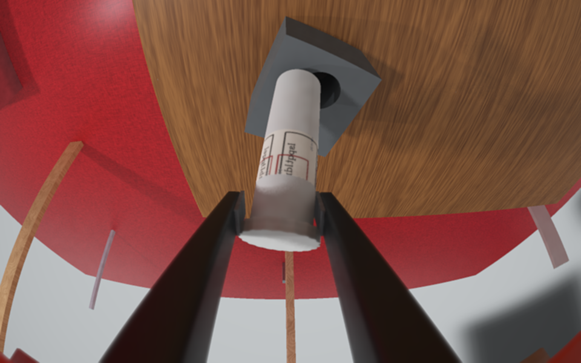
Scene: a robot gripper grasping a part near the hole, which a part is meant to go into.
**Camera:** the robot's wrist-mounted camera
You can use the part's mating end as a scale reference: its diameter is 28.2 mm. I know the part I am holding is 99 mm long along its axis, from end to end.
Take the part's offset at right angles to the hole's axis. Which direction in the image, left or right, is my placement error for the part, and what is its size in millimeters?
Left, 13.0 mm
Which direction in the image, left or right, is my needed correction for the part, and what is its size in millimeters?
Right, 13.0 mm
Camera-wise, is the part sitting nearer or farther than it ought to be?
nearer
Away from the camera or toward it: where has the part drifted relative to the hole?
Toward it
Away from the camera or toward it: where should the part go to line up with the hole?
Away from it
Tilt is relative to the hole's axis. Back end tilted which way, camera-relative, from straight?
Away from the camera.
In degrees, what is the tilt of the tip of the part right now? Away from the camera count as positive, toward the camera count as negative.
-11°
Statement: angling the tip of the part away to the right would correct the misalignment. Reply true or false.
false
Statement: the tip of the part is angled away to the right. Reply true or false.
true
